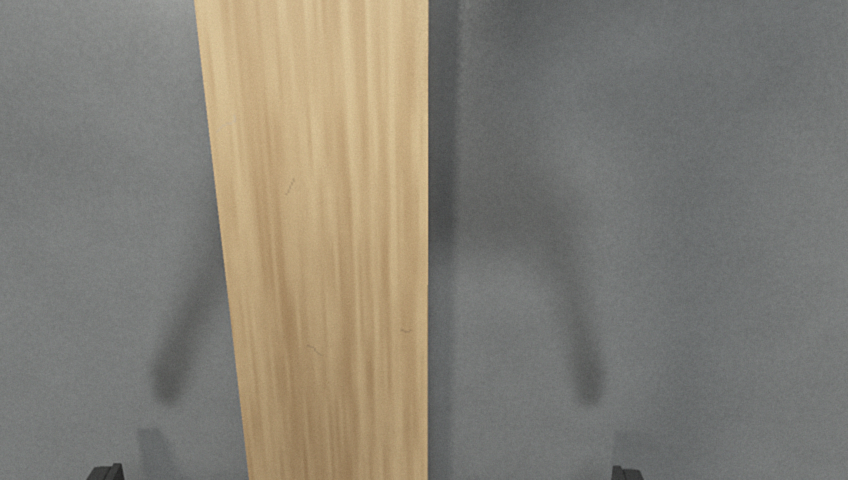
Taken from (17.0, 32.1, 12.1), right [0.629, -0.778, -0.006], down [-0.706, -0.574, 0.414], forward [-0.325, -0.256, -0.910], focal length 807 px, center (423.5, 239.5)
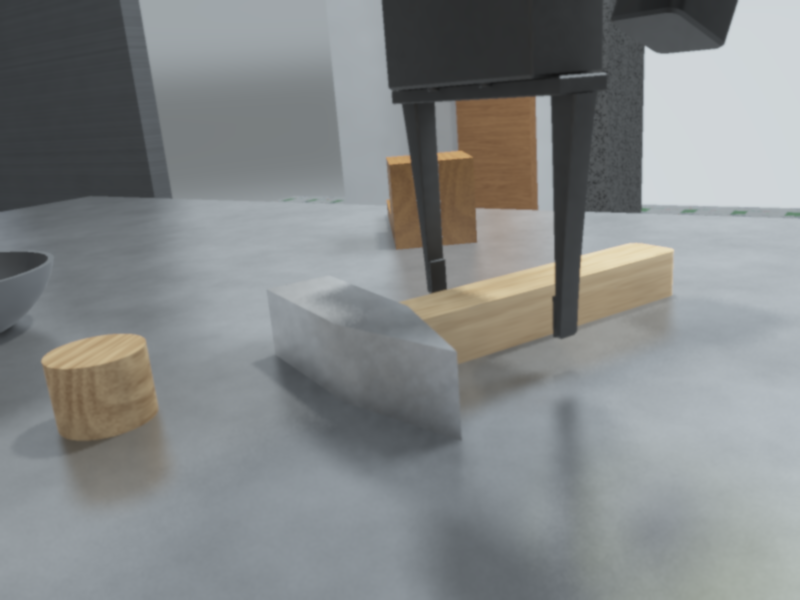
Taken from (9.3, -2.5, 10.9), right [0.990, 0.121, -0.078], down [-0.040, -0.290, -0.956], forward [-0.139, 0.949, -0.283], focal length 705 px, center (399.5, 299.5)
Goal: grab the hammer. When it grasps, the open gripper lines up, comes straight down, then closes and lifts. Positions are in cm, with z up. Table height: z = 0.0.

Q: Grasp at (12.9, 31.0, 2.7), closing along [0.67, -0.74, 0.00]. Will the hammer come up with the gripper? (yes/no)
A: no
